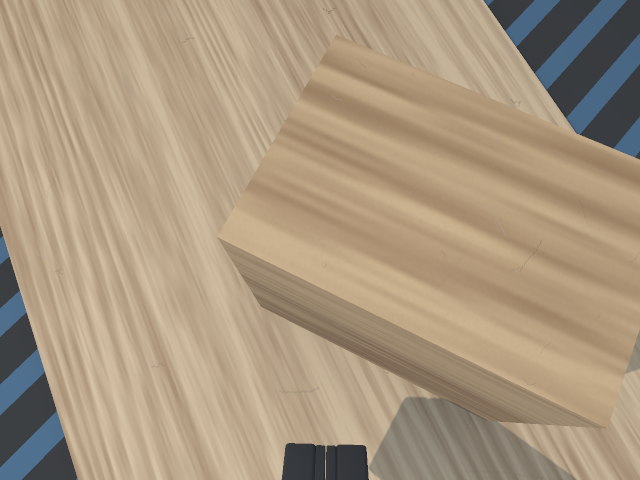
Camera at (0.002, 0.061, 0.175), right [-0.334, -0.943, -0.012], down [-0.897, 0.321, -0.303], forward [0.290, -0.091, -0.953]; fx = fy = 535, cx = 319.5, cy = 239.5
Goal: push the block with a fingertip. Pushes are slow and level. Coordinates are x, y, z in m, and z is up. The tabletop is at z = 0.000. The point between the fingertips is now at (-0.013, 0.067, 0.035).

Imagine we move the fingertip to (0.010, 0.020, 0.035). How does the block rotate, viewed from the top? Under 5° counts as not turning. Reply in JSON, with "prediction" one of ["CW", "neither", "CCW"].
{"prediction": "CCW"}

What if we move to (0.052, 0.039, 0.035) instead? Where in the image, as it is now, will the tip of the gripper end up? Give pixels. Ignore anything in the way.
(339, 206)

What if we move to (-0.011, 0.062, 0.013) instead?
(339, 457)

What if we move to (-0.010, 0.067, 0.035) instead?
(321, 466)
